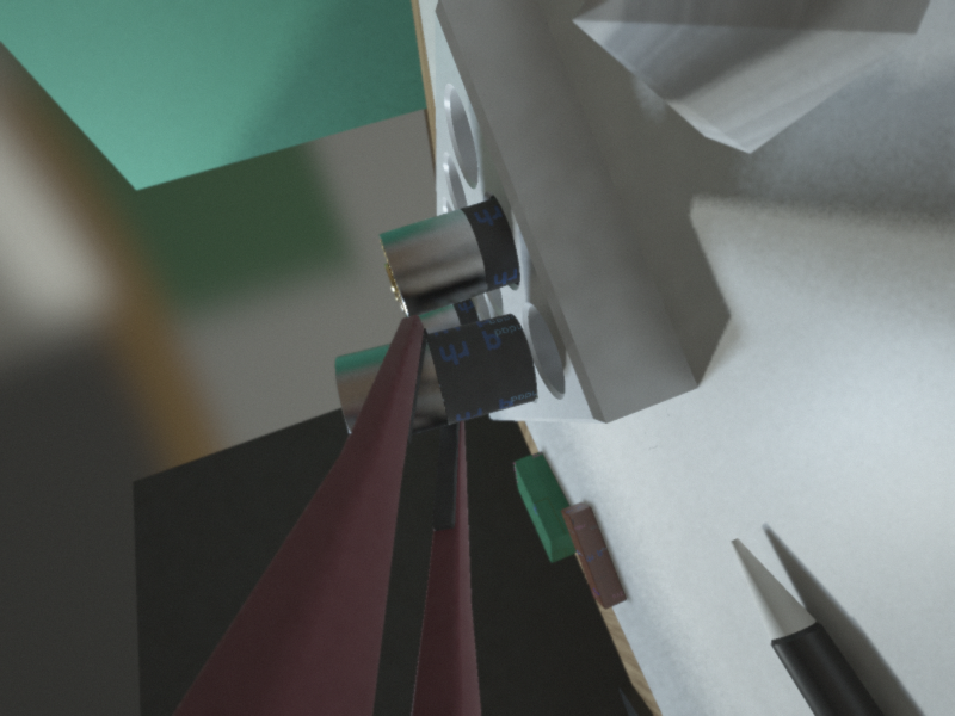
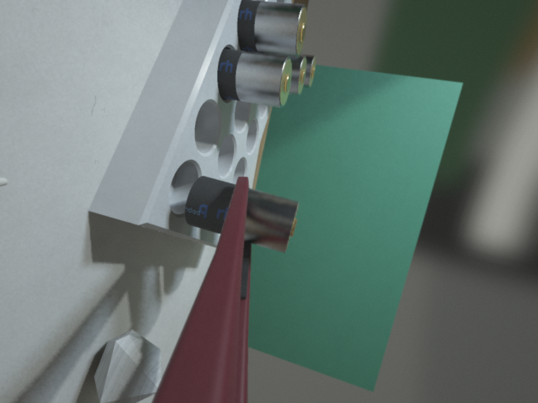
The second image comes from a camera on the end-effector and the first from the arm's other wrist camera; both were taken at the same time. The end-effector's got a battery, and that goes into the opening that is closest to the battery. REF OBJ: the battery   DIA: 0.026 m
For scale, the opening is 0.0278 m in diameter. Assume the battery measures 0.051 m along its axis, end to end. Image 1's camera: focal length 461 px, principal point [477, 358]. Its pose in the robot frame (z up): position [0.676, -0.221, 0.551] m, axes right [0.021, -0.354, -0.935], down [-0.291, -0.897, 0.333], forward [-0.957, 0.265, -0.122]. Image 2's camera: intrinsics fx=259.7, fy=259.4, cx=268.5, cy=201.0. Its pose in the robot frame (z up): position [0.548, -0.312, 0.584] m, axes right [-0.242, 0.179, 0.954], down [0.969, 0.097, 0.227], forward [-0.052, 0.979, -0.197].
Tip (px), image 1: [522, 357]
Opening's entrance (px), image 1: [542, 351]
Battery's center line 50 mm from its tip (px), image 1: [348, 402]
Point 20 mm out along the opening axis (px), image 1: [479, 374]
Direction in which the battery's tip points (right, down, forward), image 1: [0.96, -0.25, 0.13]
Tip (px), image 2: [197, 200]
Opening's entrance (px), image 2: [187, 188]
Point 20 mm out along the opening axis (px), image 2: [222, 197]
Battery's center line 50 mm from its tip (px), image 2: [292, 227]
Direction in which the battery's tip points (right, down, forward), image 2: [-0.96, -0.26, 0.12]
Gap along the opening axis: 7.4 mm
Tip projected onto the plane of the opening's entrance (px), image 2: [184, 197]
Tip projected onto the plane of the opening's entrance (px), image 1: [545, 348]
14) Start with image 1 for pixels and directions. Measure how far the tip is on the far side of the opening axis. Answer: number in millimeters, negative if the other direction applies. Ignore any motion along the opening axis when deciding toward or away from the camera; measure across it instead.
-4.5
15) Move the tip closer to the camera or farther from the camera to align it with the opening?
Farther
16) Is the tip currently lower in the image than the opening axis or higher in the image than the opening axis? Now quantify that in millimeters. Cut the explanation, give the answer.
Higher, 0.4 mm
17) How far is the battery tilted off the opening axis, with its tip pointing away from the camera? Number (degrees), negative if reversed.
+0.4
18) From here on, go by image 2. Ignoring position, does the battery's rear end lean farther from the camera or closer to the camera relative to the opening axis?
Farther
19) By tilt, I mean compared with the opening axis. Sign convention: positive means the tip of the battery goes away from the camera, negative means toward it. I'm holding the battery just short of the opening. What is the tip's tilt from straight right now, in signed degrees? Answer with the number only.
-4.8
